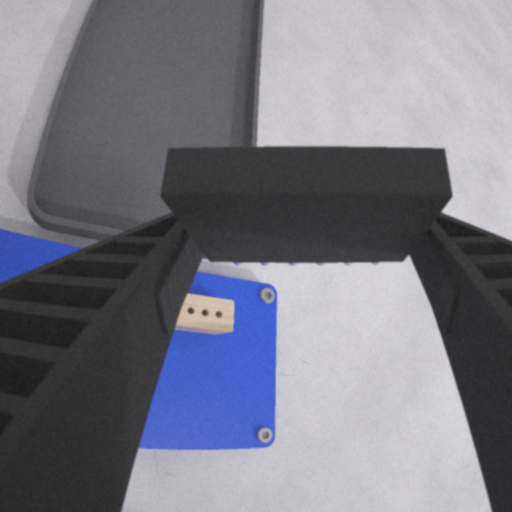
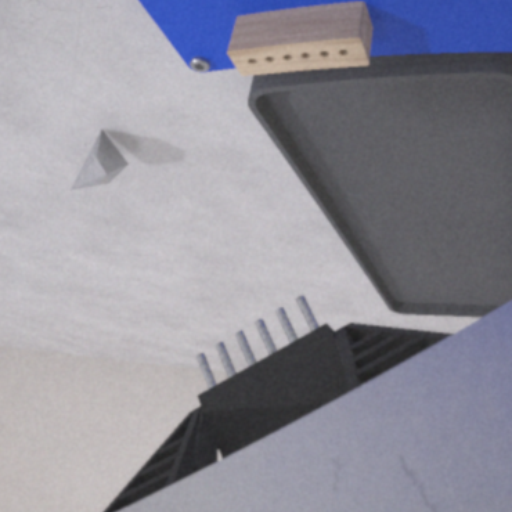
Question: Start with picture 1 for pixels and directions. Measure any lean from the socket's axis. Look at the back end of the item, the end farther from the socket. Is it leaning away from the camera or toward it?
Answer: Toward it
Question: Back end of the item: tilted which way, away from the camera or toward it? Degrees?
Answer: Toward the camera, 31°
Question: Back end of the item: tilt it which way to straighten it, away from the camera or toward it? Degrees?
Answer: Away from the camera, 31°
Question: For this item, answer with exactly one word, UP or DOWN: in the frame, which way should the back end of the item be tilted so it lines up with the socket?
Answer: DOWN
